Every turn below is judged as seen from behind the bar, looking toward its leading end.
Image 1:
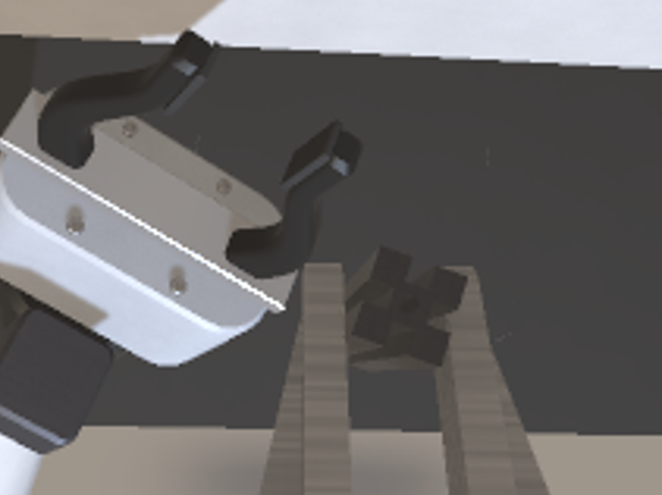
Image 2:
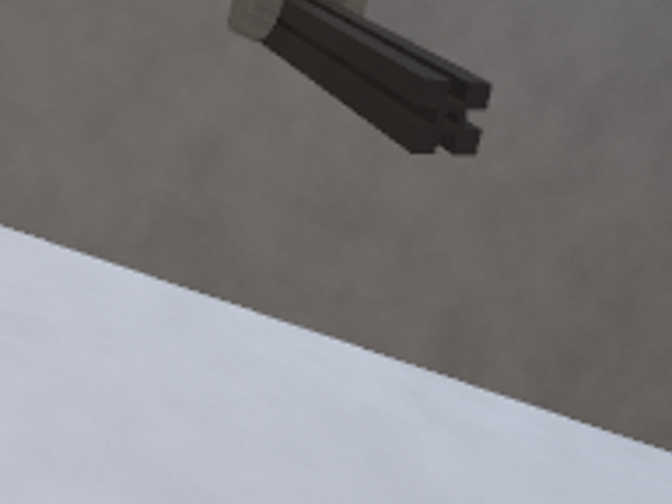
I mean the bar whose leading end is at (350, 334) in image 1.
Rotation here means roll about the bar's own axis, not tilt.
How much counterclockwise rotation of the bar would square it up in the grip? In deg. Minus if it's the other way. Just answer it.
+19

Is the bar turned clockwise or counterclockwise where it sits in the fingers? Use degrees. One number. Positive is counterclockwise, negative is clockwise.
-19
